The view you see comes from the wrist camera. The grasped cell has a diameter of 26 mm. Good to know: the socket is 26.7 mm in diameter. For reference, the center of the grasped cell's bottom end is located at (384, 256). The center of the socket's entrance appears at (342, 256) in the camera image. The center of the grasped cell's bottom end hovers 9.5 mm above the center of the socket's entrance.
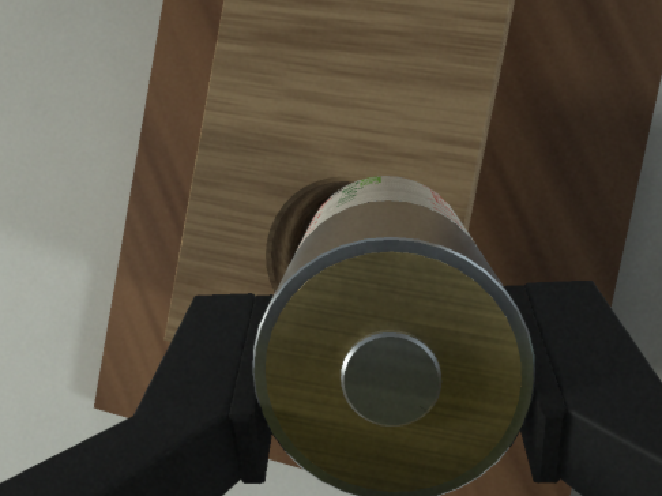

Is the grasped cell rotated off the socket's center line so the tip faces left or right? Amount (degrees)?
left, 8°
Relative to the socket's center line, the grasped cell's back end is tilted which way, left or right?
right
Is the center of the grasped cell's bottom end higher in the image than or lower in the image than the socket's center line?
higher
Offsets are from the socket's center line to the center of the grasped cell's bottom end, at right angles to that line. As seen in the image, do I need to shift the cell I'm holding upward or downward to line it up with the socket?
downward
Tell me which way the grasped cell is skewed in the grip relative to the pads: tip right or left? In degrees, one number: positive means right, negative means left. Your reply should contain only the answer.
0
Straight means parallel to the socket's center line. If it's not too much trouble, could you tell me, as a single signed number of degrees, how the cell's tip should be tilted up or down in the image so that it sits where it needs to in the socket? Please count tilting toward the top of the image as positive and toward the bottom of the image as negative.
-10°
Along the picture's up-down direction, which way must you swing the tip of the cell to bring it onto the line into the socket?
Downward
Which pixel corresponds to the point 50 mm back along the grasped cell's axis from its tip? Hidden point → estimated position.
(390, 375)
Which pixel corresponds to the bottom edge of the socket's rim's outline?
(342, 331)
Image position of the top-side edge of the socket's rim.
(342, 181)
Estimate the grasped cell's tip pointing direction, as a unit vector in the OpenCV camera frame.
[0.12, -0.19, 0.97]
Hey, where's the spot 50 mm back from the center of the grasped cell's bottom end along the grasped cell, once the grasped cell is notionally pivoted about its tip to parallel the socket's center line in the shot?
(314, 282)
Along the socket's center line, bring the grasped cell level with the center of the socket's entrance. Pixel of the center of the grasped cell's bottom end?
(391, 253)
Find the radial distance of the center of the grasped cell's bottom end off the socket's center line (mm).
8.8 mm
